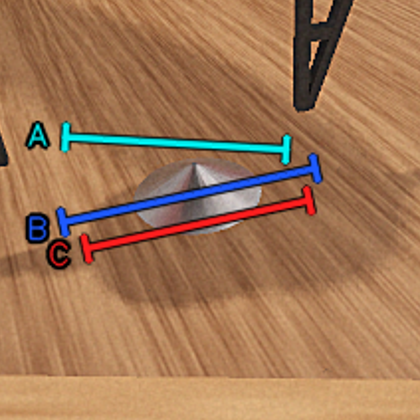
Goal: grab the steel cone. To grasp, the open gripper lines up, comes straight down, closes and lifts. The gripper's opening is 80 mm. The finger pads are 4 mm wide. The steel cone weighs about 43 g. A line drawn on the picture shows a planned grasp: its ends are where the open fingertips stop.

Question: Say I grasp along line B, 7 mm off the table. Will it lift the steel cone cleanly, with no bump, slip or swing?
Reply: No
